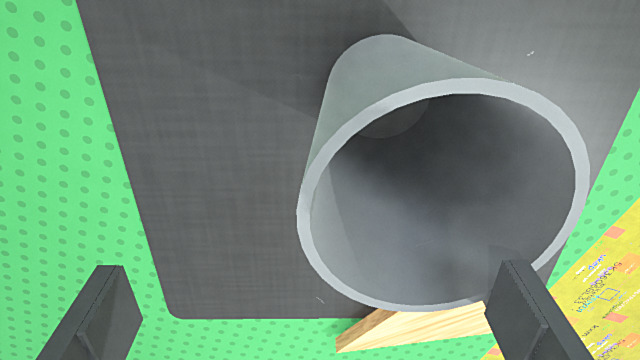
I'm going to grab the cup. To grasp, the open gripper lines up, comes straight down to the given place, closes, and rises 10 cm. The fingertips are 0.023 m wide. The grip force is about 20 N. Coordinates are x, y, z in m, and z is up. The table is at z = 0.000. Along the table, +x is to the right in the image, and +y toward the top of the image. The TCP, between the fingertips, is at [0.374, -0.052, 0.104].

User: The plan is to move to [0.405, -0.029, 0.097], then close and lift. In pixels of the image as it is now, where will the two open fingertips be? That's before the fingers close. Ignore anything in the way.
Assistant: [236, 215] and [611, 211]

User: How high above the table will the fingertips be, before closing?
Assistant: 0.097 m

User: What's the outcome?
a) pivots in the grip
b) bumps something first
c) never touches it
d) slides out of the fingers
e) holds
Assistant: e

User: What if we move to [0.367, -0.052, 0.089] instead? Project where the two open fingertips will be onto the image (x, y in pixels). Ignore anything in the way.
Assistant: [132, 257] and [455, 253]

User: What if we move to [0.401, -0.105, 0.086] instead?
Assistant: [251, 345] and [508, 340]
